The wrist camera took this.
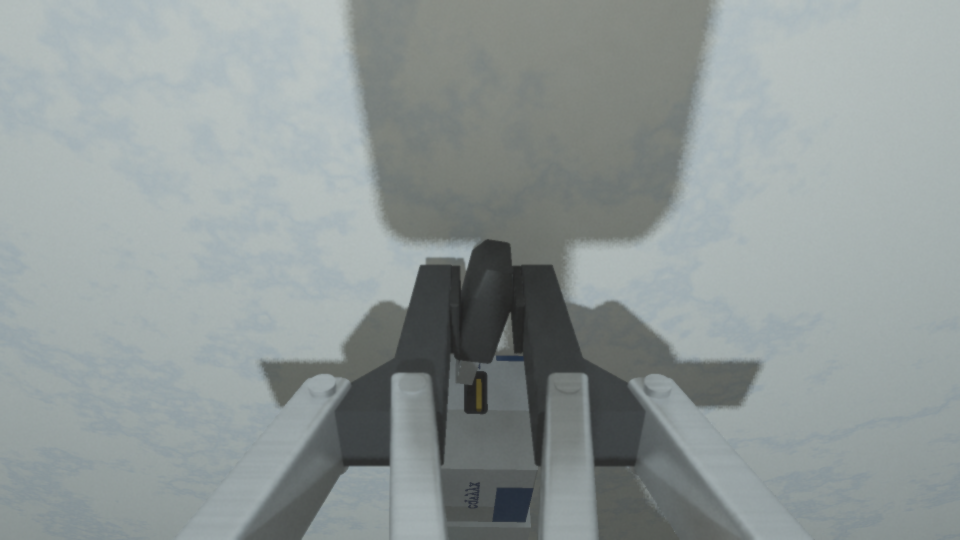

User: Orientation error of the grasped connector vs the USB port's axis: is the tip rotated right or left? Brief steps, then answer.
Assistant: Tip at [463, 366]
30 mm back along its center line: [488, 288]
If it were straight, that would be at [466, 291]
The difference has a component of 21.7 px right
At about 4.32 px/mm, that's 21.7 / 4.32 = 5.0 mm
Its tail end leans asin(5.0 / 30) = 10° that way, so its tip points left
=> left
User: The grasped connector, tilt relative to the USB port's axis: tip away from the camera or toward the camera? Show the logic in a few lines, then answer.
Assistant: Tip at [463, 366]
30 mm back along its center line: [488, 288]
If it were straight, that would be at [466, 291]
The difference has a component of 4.9 px away from the camera
At about 3.22 px/mm, that's 4.9 / 3.22 = 1.5 mm
Its tail end leans asin(1.5 / 30) = 3° that way, so its tip points toward the camera
=> toward
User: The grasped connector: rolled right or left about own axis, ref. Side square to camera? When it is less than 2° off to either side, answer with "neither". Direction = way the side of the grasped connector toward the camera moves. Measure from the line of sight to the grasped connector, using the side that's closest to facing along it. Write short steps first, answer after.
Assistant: Across its tip, its midline runs from [455, 365] to [472, 367]
Square to the camera, that would run from [455, 363] to [471, 368]
So it's rolled about 13° right
=> right
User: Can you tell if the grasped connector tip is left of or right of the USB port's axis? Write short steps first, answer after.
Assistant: Tip at [463, 366], USB port at [475, 391]
Gap along the axis ≈ 12.7 mm
Pushed straight in, it lands at [463, 391]
Its miss has a component of 12.8 px left
Scale that way ≈ 3.55 px/mm
Offset = 12.8 / 3.55 = 3.6 mm
=> left
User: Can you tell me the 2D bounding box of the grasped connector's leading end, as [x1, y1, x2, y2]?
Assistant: [455, 347, 472, 385]
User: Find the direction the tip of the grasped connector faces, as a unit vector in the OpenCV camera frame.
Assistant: [-0.20, 0.71, 0.68]
